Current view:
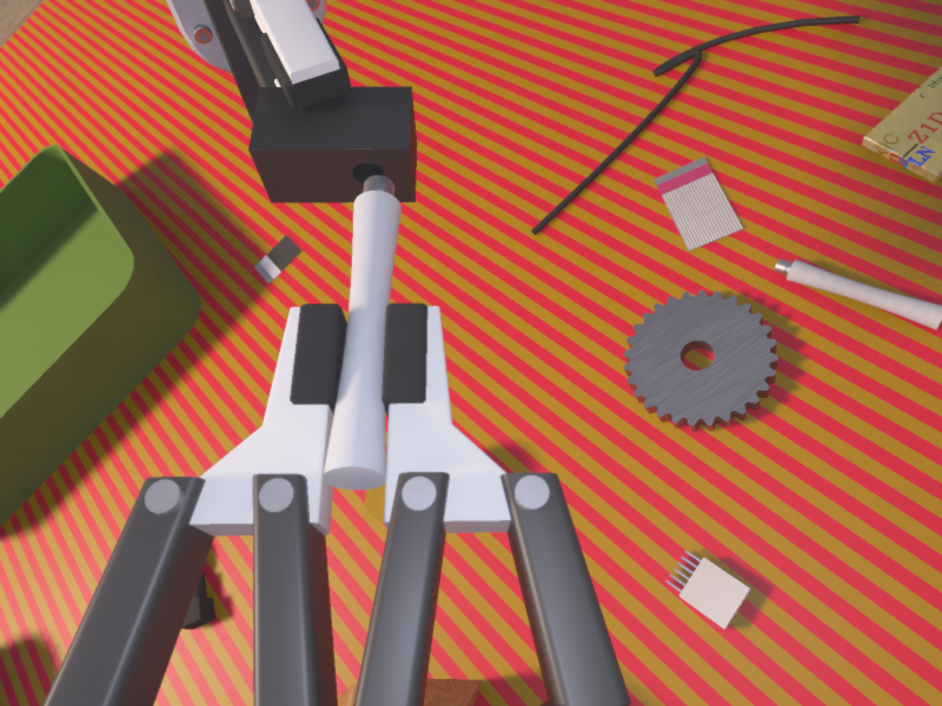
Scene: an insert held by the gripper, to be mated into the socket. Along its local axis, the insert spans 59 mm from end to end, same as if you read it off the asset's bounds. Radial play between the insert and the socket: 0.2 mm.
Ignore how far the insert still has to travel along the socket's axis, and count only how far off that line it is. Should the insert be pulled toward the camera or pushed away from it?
pushed
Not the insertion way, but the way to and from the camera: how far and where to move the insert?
2.5 mm farther from the camera
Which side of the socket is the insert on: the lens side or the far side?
the lens side
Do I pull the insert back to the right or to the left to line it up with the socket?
left
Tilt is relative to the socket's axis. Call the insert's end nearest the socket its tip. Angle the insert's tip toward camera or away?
toward
